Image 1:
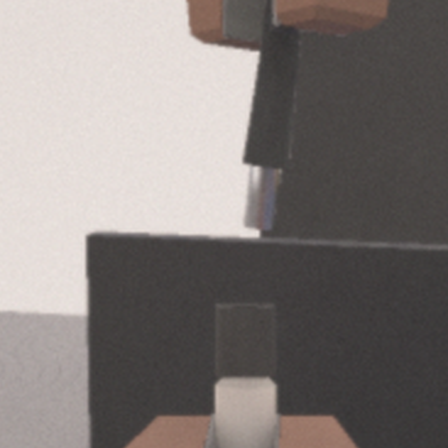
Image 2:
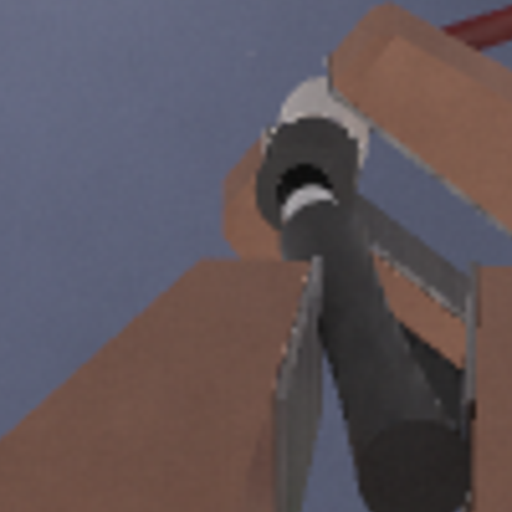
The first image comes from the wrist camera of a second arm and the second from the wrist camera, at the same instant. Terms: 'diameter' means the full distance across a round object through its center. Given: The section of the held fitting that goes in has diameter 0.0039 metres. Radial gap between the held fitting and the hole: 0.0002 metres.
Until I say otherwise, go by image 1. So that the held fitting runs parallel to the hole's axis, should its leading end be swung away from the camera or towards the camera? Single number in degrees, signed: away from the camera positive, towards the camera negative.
-7.9
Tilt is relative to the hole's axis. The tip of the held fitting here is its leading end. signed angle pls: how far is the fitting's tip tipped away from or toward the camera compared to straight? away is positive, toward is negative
+7.9°
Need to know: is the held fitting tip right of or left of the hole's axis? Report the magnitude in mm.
Right, 2 mm
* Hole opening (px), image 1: (245,305)
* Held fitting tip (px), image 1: (258,227)
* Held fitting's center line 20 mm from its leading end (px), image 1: (278,64)
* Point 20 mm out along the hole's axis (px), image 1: (245,144)
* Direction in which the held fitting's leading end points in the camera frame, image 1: [-0.12, 0.97, 0.20]
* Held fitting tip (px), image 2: (311,212)
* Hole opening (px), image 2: (305,191)
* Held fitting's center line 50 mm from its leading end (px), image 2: (414,471)
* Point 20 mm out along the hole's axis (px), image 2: (281,270)
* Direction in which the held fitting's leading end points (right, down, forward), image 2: [-0.18, -0.22, 0.96]
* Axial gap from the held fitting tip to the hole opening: 10 mm
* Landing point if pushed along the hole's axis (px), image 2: (321,177)
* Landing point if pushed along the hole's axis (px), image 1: (258,305)
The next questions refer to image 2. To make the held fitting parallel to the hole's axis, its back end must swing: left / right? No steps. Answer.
Left
